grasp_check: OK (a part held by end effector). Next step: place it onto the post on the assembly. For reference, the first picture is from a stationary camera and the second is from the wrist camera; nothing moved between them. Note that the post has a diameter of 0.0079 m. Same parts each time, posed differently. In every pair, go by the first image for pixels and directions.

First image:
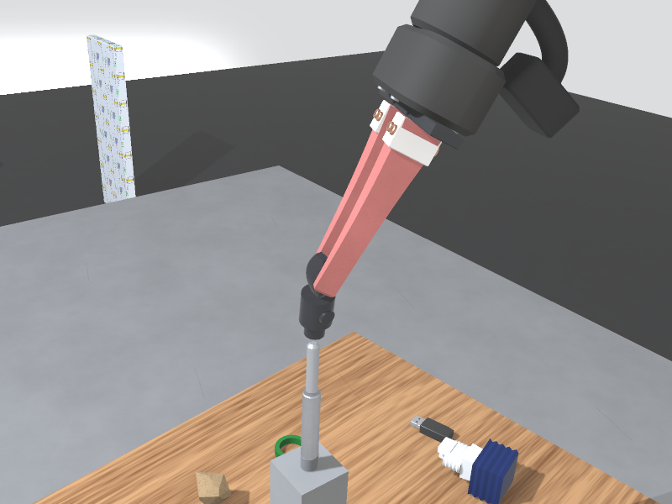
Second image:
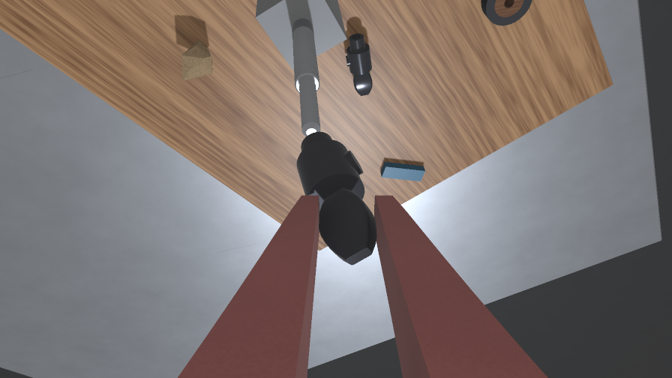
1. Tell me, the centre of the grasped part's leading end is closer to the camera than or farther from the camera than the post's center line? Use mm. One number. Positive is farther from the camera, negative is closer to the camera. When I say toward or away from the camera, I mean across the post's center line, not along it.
-1.7
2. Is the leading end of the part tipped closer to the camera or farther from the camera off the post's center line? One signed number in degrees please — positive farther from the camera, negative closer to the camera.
9
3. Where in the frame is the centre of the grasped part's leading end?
(314, 333)
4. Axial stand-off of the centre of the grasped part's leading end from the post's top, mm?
8.6 mm

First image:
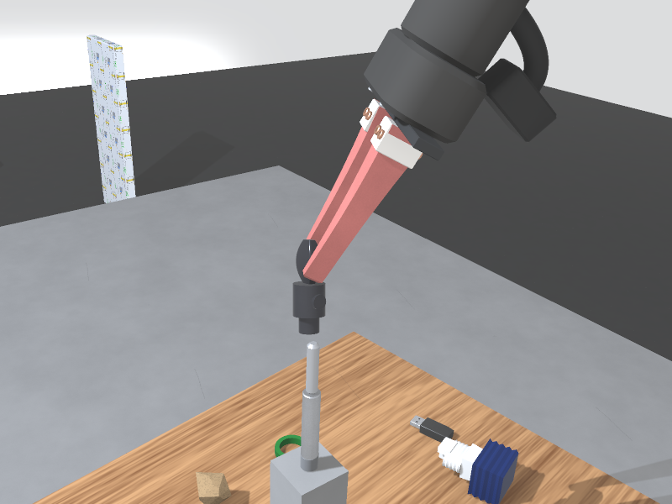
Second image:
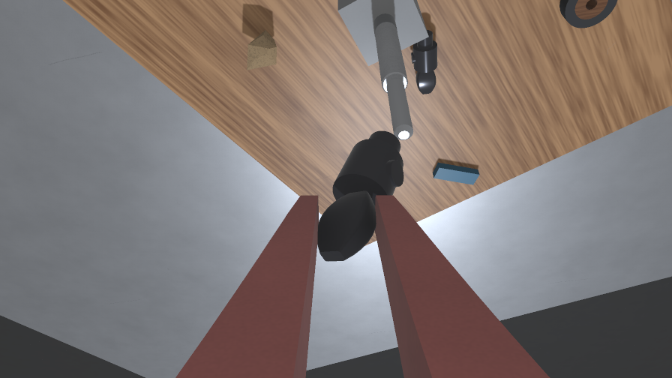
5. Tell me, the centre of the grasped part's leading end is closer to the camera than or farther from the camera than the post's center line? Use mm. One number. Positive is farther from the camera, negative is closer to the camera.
7.4
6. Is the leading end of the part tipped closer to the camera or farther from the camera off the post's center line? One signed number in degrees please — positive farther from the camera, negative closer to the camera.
-20
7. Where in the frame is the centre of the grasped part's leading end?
(309, 332)
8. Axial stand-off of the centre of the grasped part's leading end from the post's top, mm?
3.0 mm

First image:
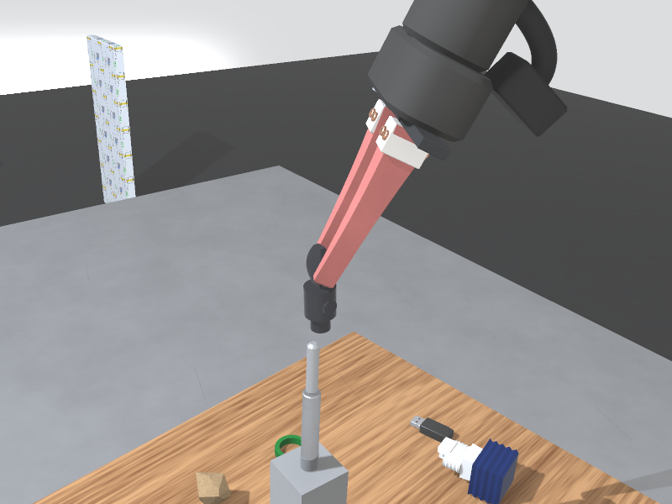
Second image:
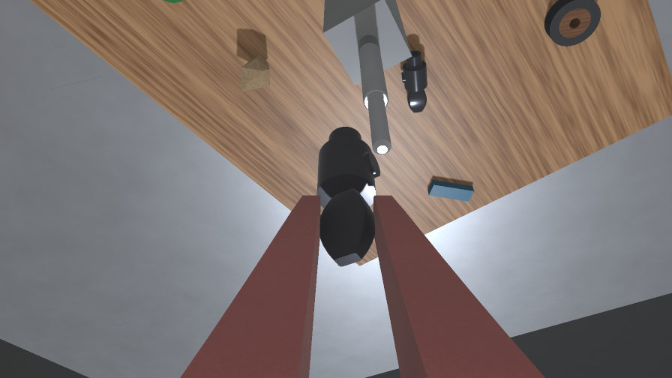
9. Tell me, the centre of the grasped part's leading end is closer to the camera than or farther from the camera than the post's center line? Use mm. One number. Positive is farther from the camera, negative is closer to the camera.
15.9
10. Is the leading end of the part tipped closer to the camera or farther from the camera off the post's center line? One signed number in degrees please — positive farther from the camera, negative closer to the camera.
0
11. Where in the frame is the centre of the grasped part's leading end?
(320, 328)
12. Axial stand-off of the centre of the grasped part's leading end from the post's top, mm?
0.9 mm
